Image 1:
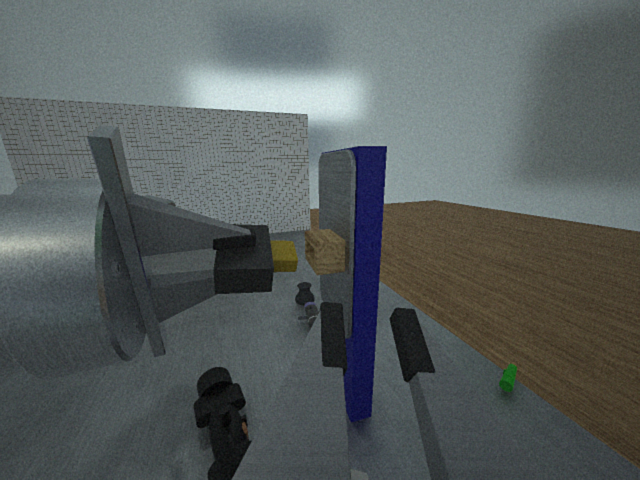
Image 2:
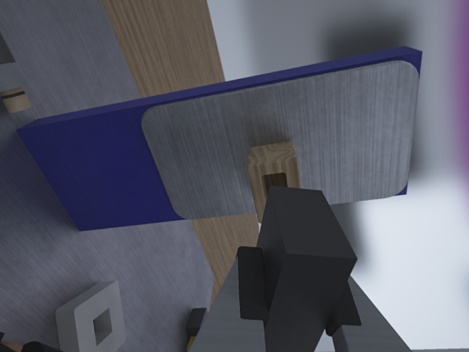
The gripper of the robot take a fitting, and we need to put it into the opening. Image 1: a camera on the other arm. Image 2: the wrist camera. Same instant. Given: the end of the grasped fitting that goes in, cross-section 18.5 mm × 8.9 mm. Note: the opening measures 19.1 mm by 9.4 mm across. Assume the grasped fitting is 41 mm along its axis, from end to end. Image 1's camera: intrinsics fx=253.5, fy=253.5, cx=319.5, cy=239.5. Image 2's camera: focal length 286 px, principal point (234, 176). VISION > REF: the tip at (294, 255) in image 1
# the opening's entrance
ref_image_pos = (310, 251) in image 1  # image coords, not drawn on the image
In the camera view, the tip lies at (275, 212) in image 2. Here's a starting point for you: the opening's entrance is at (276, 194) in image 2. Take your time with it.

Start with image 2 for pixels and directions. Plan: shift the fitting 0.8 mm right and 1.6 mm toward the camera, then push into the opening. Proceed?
No. Tilt the fitting's back end 6.3 degrees left, pivoting on its tip. Twist it 19.1 degrees counterclockwise, as seen from its back end. Then make that move, and slide it straight in.
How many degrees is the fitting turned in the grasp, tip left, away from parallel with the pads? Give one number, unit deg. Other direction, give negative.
0.0
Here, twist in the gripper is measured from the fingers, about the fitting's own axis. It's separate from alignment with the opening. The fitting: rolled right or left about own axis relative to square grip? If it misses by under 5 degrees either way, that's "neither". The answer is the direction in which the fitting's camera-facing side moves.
neither
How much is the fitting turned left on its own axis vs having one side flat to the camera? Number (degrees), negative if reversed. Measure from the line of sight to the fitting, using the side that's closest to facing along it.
-22.0
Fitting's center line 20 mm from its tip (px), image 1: (258, 255)
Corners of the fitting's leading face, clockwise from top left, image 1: (293, 240), (298, 259), (296, 271), (291, 252)
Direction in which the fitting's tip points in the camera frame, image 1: [0.96, 0.02, 0.29]
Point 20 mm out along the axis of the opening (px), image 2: (278, 228)
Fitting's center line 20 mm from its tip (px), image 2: (285, 252)
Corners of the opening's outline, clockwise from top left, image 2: (260, 175), (285, 172), (291, 212), (268, 214)
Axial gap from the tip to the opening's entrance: 9.5 mm
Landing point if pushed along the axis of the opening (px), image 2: (274, 197)
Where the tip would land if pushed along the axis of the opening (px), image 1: (310, 254)
